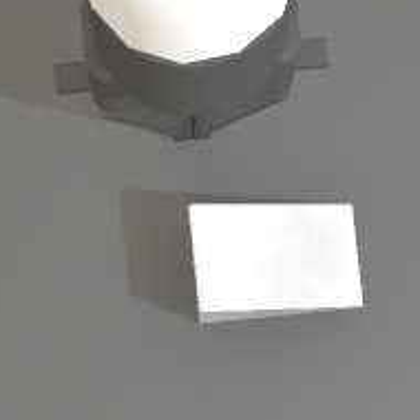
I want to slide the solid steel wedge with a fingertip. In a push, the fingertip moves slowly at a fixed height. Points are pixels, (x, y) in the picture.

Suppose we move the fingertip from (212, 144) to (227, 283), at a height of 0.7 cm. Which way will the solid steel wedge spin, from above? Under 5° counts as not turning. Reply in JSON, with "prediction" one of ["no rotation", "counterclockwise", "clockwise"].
{"prediction": "counterclockwise"}

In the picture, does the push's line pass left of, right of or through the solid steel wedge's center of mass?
Left of it

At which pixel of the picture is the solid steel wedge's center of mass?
(253, 261)
